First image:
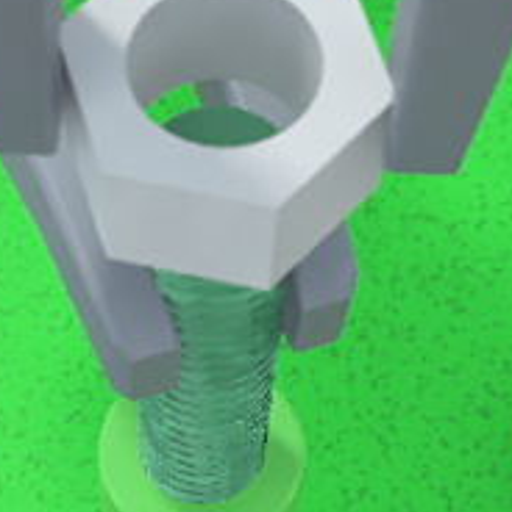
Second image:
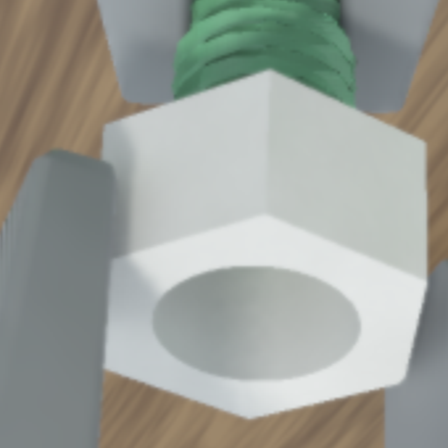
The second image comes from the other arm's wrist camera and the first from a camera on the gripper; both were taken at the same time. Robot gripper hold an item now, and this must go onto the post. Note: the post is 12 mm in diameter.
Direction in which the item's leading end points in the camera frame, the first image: [0.01, 0.30, 0.95]
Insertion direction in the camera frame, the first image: [0.01, 0.31, 0.95]
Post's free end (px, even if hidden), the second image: [262, 163]
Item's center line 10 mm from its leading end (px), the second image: [256, 323]
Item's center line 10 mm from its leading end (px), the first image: [224, 64]
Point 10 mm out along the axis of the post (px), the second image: [257, 297]
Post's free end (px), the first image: [218, 172]
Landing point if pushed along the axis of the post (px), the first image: [218, 172]
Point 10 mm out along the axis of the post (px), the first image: [223, 82]
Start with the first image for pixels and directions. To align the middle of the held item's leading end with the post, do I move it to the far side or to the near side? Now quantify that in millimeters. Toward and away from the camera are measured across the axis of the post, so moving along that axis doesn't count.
0.0 mm
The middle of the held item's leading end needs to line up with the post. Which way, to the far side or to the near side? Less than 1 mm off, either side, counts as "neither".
neither
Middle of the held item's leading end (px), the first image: [219, 156]
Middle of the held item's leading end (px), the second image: [261, 187]
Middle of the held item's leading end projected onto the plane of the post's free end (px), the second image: [261, 163]
